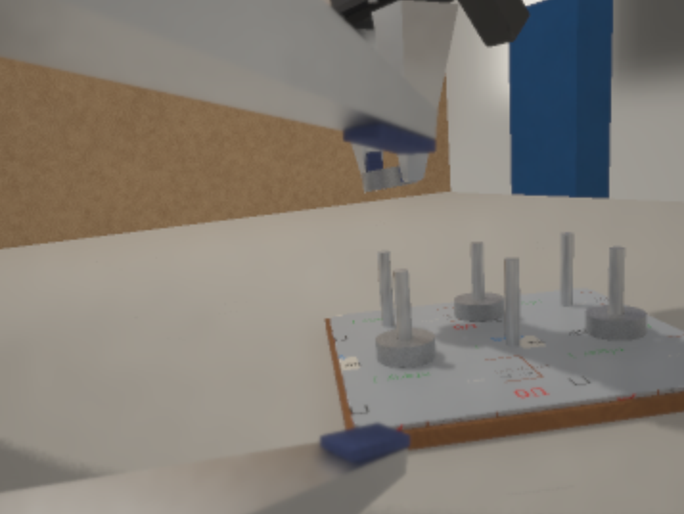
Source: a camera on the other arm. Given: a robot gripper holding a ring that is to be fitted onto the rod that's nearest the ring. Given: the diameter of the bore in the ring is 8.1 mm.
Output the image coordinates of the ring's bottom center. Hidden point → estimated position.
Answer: [390, 187]
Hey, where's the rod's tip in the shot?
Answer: [383, 251]
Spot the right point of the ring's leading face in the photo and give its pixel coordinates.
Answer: [416, 182]
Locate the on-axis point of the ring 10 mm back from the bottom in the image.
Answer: [387, 169]
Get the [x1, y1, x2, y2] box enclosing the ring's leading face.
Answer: [364, 182, 416, 192]
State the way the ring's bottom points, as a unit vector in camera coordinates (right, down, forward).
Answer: [0.18, 0.97, 0.17]
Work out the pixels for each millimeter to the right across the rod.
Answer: 1.7
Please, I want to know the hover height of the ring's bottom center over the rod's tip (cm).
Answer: 3.6
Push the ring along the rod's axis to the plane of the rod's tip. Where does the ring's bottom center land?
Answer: [394, 251]
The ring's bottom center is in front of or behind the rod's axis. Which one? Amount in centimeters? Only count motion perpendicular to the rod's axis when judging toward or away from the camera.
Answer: Can't tell exactly from this view: probably between 1.1 cm in front and 1.5 cm behind. A closer look or another angle would help.
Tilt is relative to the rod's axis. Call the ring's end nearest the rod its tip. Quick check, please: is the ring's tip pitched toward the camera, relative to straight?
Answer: Yes
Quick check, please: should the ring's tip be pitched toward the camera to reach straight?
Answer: No
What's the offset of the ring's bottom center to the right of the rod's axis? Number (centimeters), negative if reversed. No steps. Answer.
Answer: +0.7
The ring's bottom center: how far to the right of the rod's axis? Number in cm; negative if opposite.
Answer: +0.7
